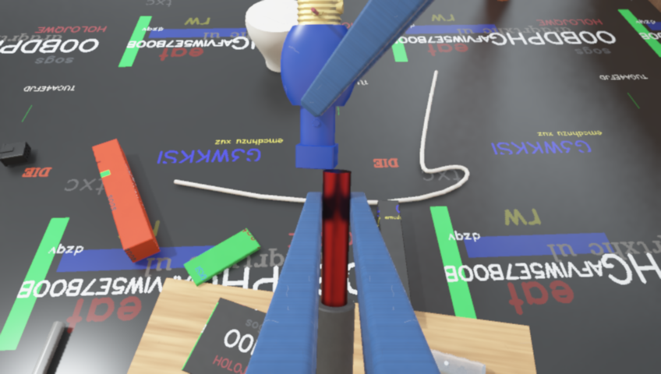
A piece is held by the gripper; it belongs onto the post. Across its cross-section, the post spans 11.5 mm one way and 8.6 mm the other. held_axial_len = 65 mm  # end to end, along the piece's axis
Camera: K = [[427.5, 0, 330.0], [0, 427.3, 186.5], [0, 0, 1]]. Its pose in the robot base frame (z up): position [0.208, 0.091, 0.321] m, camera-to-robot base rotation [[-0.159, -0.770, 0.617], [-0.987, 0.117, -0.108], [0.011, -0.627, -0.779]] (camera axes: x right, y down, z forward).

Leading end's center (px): [317, 166]
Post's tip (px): [337, 171]
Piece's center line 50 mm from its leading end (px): [318, 40]
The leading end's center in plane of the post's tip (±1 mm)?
Yes
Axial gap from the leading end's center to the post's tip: 0.4 mm
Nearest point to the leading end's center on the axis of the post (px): [337, 170]
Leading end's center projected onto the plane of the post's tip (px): [317, 167]
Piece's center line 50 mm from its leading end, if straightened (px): [318, 40]
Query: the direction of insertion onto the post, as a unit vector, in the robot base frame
[-0.61, 0.11, -0.79]
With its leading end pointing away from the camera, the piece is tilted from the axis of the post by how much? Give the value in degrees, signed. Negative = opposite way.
0.0
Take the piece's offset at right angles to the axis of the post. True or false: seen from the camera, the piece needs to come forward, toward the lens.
True
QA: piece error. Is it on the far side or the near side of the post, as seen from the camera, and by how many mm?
Far side, 8.1 mm
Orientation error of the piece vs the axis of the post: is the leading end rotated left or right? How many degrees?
0.0°
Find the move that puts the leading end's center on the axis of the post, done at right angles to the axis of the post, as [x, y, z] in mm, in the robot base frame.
[-7.6, -7.0, 4.9]
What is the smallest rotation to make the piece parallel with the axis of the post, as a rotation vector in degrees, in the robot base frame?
[0, 0, 0]
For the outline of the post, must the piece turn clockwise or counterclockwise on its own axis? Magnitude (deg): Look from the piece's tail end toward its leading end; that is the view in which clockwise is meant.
Counterclockwise, 1.6°
